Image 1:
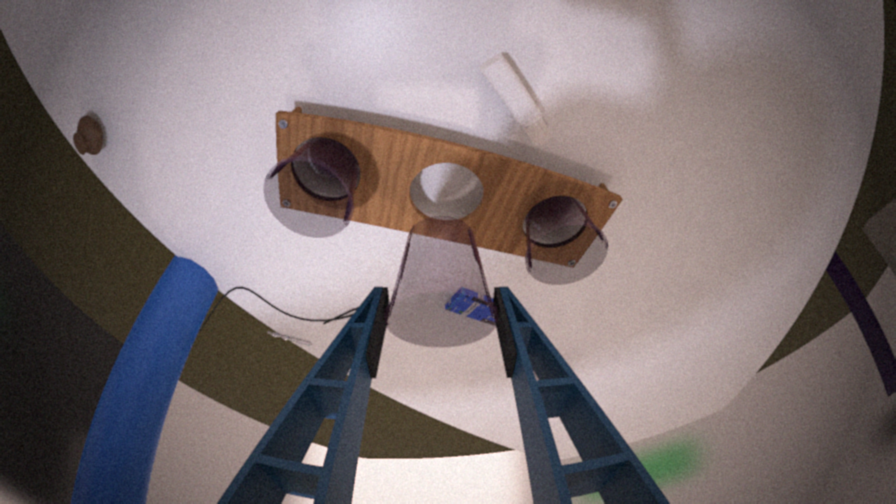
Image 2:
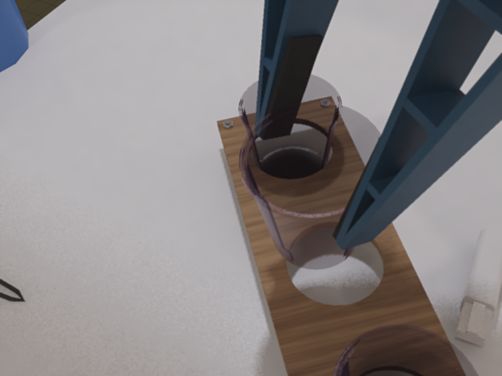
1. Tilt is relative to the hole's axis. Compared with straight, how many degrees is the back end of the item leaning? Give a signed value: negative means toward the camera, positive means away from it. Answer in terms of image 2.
-4°

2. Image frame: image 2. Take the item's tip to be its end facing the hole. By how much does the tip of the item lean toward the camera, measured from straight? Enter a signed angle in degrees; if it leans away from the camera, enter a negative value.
-4°

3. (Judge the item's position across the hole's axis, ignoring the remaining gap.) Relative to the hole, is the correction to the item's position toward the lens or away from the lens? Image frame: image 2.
Away from the lens

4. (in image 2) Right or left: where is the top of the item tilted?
left

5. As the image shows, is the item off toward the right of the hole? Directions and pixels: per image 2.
No
